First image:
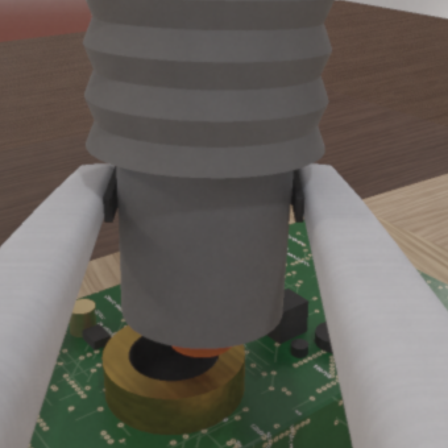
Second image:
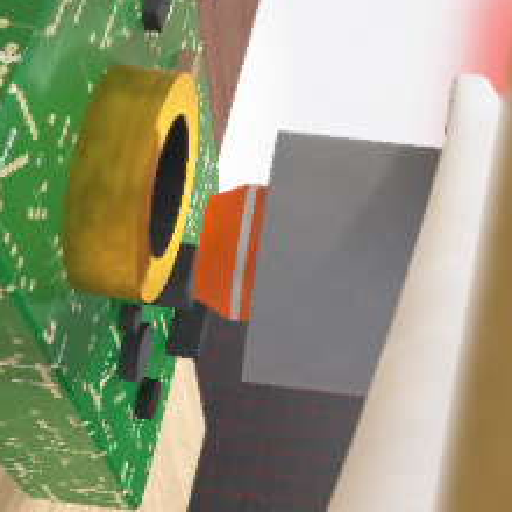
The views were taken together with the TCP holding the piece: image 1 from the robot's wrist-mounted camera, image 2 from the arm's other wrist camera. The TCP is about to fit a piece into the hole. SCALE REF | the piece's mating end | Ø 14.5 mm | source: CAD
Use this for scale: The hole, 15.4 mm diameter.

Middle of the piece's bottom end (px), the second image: [202, 246]
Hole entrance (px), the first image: [174, 352]
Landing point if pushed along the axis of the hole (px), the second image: [159, 240]
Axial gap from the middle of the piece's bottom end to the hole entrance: 4.6 mm
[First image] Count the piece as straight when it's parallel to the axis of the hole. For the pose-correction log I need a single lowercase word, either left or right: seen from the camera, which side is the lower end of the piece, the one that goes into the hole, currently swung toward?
left
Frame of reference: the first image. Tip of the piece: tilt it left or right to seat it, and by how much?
Right by 2°
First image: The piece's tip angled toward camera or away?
toward
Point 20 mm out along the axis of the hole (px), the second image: [352, 210]
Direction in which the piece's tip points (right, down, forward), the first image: [-0.03, 0.96, 0.29]
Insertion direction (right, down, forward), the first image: [0.00, 0.93, 0.37]
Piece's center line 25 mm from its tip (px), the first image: [204, 200]
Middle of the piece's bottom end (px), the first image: [201, 340]
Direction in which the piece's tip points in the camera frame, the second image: [-0.98, -0.14, -0.11]
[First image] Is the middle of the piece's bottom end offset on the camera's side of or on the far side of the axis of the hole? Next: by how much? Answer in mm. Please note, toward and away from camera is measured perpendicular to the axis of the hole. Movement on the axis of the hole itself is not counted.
3.4 mm to the camera's side
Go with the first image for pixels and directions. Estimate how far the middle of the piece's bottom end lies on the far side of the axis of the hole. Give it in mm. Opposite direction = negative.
-3.4
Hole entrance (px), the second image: [170, 186]
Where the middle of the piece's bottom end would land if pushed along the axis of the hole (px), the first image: [202, 363]
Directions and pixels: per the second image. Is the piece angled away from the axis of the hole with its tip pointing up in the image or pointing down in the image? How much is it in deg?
1 degree down
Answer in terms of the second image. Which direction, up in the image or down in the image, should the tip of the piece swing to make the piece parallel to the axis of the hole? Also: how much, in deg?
1 degree up
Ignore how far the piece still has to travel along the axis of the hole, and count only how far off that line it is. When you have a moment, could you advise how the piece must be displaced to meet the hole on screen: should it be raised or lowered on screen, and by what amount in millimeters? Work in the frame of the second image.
Raised, 5.9 mm
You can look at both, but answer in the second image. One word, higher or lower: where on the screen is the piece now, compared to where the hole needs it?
lower
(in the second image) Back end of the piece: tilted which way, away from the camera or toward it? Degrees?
Away from the camera, 5°
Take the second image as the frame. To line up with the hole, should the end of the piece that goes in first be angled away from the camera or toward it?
away
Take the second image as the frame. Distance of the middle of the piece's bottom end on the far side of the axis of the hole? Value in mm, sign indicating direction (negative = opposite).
-0.5
